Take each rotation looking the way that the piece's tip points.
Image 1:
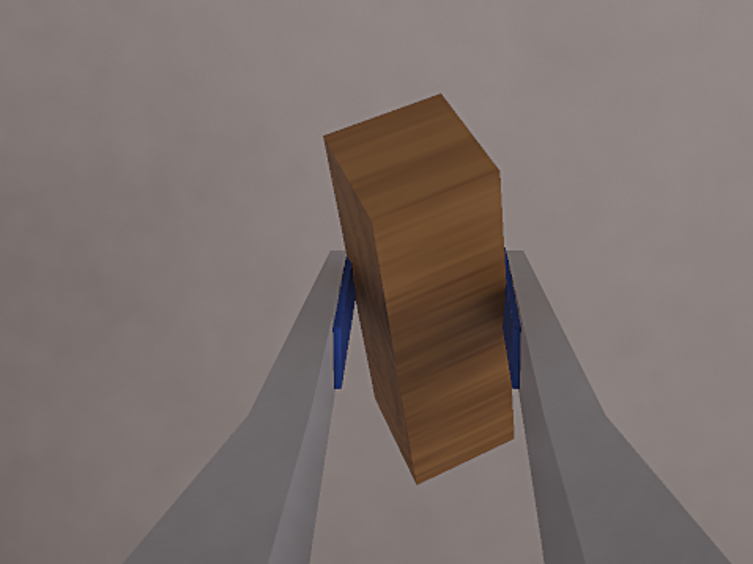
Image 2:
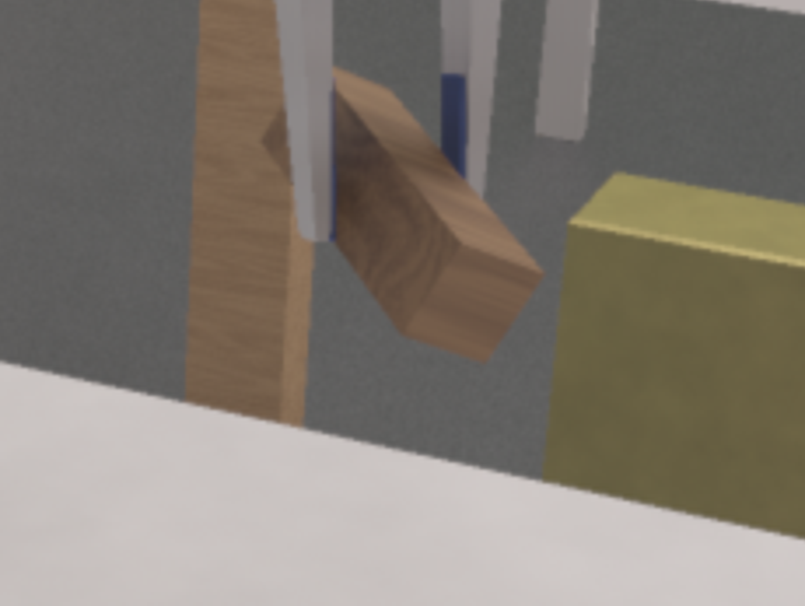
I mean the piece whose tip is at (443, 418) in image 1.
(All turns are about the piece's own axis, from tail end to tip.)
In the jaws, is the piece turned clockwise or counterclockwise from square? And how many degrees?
25 degrees counterclockwise
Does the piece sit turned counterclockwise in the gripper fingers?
yes
